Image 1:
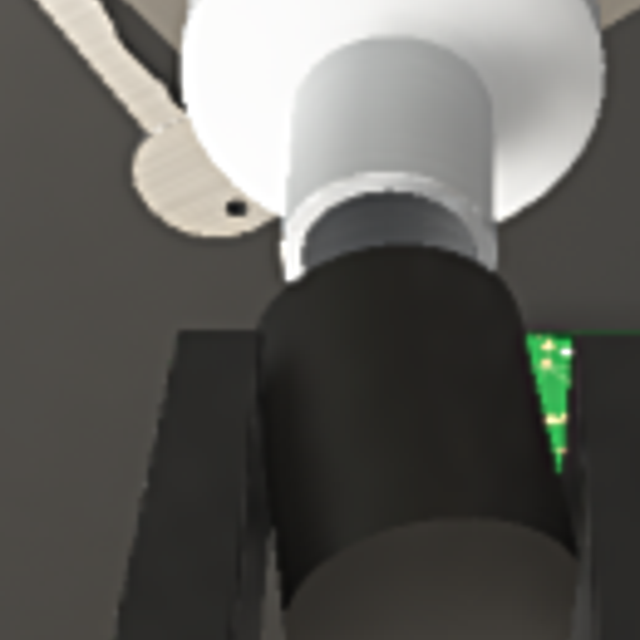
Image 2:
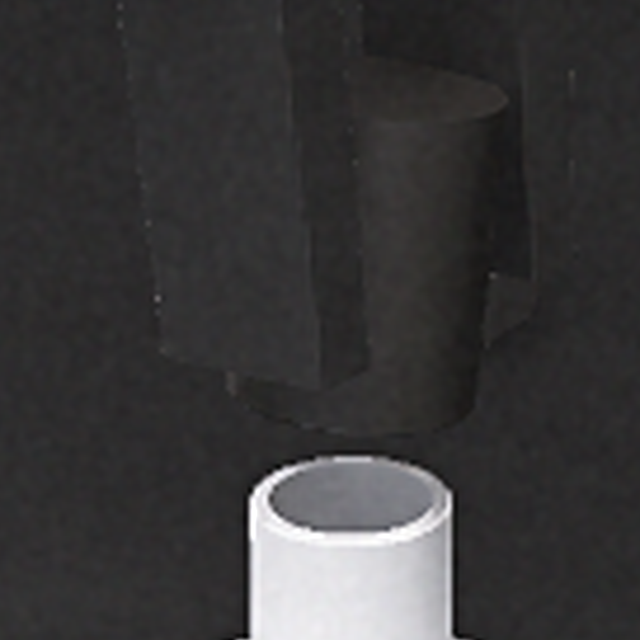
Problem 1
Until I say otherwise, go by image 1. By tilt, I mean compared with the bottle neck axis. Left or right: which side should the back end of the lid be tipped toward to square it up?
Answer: Left

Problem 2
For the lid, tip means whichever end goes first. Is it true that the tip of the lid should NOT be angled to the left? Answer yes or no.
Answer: yes
